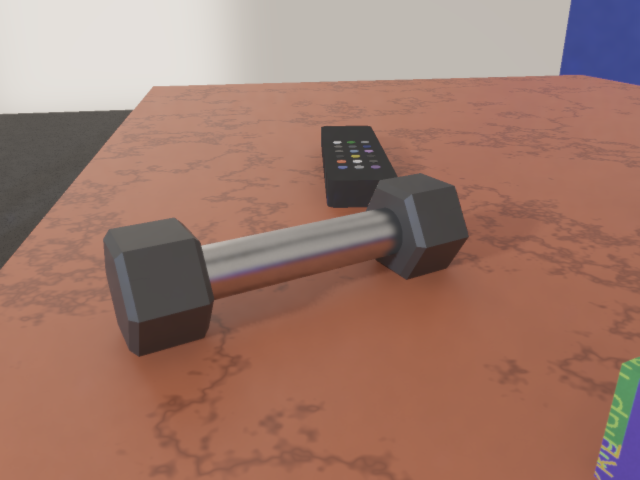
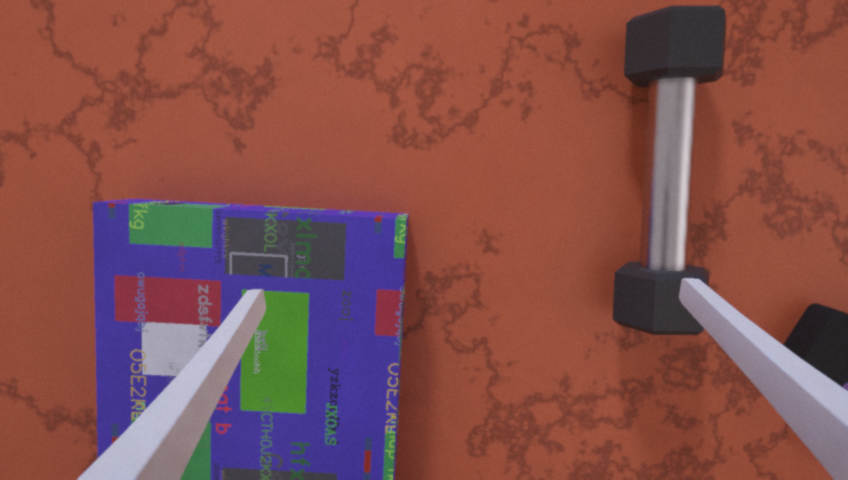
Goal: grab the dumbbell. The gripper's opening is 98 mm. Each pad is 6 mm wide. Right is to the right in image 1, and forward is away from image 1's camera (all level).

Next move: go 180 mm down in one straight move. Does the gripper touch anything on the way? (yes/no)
yes
